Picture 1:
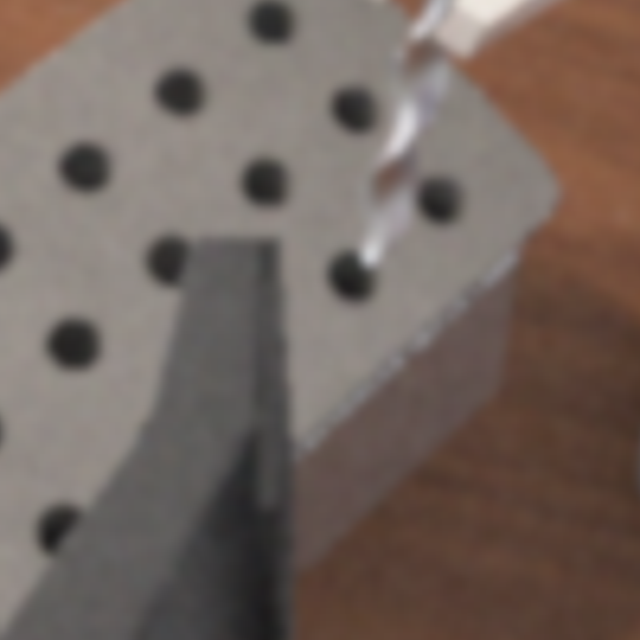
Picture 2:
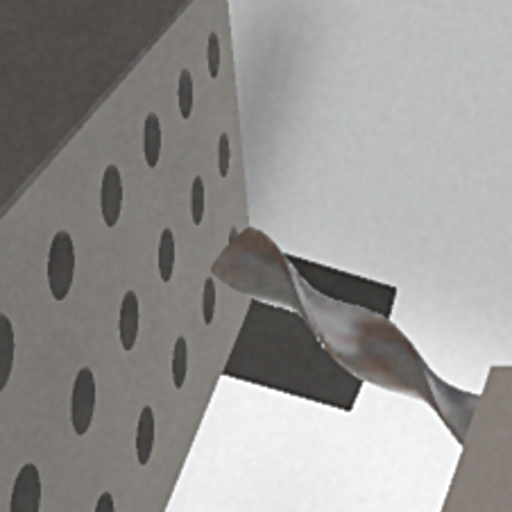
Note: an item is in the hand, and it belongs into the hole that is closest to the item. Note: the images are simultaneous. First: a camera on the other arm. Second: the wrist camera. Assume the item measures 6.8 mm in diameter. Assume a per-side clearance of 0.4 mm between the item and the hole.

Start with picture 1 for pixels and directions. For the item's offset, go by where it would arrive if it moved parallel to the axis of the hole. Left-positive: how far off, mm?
2 mm
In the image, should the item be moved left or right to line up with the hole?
Right
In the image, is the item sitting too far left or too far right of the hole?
Left
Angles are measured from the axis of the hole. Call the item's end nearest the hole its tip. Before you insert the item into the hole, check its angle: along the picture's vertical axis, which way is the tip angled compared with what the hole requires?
Down
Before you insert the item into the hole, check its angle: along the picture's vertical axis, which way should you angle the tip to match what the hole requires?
Up
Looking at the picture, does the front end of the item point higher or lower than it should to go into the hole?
lower
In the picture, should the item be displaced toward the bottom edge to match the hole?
No
